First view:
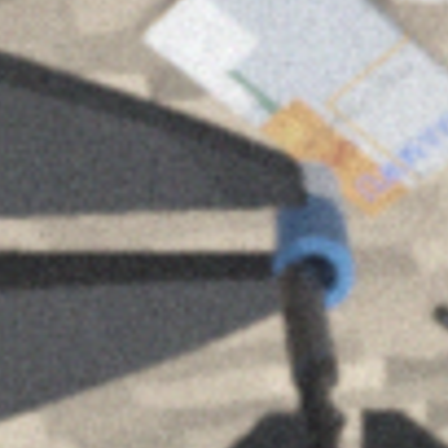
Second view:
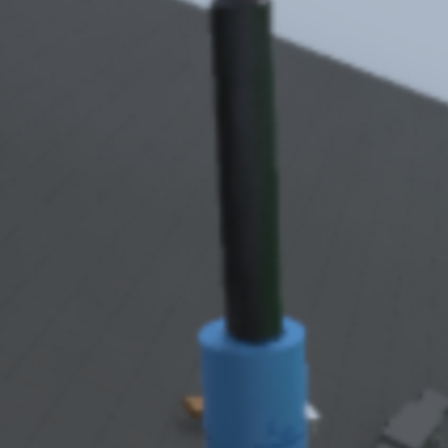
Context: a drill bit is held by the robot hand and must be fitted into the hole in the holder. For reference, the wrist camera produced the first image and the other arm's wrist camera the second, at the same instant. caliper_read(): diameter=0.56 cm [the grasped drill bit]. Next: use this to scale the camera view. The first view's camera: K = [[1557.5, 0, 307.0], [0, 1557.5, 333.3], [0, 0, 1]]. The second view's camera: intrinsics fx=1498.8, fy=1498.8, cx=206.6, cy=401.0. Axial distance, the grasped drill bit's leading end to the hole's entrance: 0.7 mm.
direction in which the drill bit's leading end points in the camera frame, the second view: [0.05, 0.92, 0.38]
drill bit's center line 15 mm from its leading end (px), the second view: (247, 181)
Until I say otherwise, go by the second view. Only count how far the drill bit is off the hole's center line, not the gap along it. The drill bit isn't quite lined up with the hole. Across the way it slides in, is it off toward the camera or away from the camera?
toward
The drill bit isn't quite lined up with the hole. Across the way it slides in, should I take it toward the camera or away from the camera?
away
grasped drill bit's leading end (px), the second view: (254, 335)
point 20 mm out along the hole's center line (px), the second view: (244, 130)
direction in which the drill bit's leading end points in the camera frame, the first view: [-0.07, -0.38, 0.92]
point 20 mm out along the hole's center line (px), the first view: (320, 334)
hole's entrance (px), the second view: (251, 333)
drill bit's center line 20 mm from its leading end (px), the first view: (308, 337)
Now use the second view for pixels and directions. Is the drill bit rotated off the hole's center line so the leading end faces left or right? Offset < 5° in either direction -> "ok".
ok
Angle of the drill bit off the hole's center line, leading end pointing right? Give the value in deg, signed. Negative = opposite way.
0
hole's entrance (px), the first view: (314, 275)
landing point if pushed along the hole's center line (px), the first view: (298, 276)
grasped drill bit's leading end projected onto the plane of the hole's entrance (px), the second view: (254, 342)
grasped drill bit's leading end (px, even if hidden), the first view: (298, 278)
